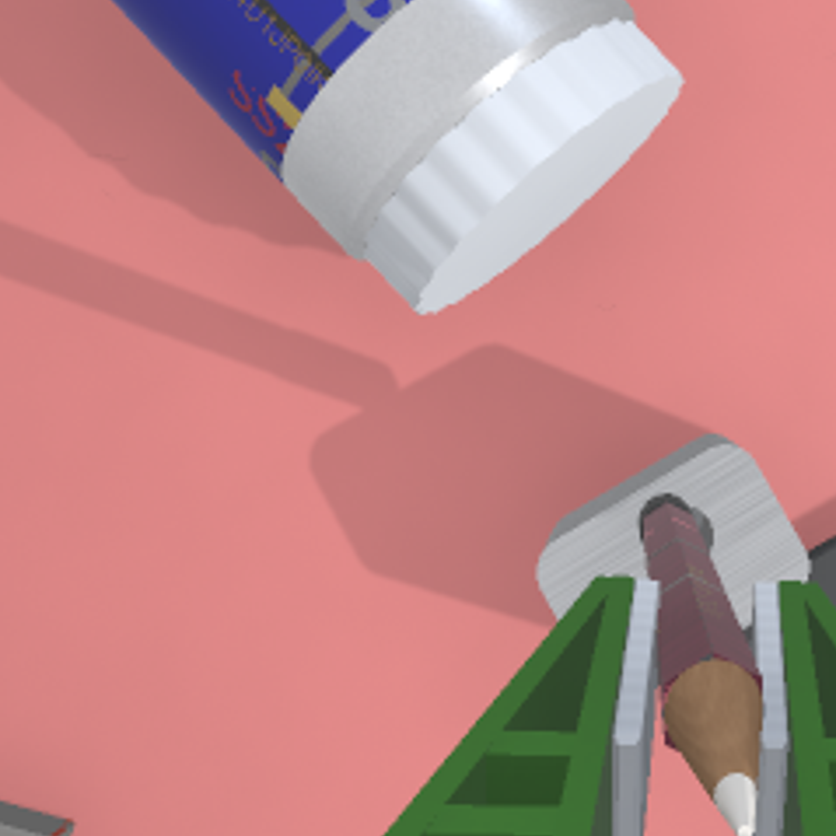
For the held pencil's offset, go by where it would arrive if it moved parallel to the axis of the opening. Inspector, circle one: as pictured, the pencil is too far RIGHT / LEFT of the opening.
Left
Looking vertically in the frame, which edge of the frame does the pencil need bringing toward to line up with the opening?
The bottom edge
